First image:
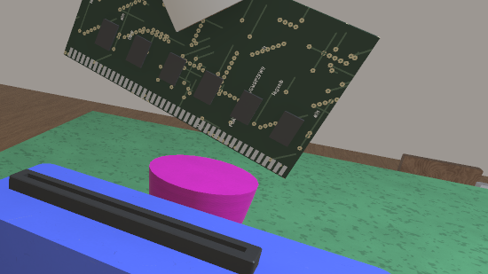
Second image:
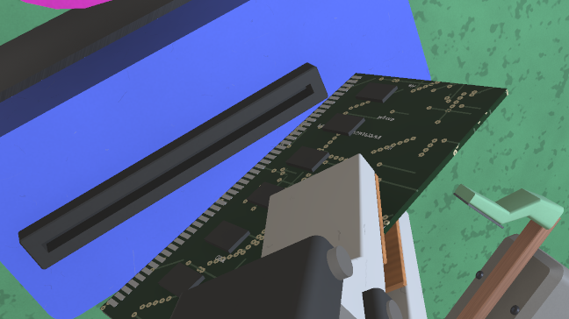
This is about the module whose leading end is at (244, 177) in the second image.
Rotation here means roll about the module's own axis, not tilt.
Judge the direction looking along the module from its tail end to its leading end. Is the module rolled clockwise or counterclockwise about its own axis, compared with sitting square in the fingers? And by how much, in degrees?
clockwise, 12°
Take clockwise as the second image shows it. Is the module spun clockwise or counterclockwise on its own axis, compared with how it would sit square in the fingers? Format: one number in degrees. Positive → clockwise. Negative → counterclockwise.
12
